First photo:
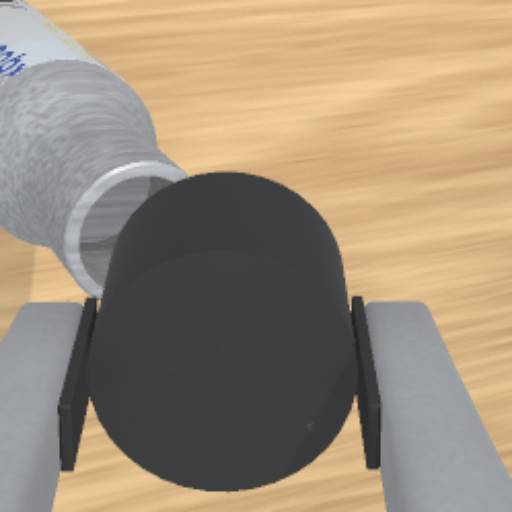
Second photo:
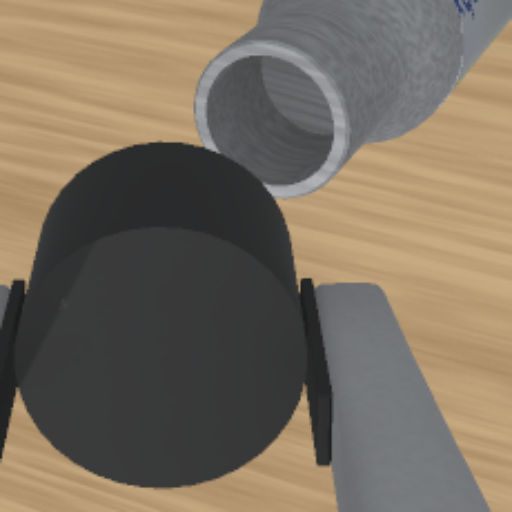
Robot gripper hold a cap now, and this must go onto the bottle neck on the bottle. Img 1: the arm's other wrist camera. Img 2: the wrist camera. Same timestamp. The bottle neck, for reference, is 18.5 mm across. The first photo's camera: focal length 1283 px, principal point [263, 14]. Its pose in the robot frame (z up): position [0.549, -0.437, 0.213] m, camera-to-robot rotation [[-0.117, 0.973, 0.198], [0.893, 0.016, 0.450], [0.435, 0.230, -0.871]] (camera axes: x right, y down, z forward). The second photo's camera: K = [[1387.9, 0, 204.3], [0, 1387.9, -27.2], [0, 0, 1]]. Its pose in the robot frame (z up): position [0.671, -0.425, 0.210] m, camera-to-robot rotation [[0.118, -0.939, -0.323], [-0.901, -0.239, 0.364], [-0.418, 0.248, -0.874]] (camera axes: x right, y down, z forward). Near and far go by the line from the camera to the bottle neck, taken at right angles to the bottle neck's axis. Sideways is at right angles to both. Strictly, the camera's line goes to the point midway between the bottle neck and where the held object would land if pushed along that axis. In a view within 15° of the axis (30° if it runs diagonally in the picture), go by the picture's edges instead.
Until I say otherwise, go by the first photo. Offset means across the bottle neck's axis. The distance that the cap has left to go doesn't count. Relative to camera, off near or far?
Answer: Near
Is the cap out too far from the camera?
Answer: No
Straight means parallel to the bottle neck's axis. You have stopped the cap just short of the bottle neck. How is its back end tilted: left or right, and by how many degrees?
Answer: Left, 20°
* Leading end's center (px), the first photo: [226, 279]
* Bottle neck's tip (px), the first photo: [139, 235]
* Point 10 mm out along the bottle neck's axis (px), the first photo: [169, 268]
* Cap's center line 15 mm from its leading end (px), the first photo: [223, 355]
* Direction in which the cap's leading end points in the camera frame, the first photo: [-0.01, -0.26, 0.96]
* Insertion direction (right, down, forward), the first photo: [-0.43, -0.23, 0.87]
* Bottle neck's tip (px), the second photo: [268, 121]
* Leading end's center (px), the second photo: [165, 259]
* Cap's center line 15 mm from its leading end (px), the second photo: [161, 340]
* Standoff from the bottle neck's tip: 24.8 mm
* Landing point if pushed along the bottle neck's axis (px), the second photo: [264, 163]
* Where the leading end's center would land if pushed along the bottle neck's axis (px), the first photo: [141, 195]
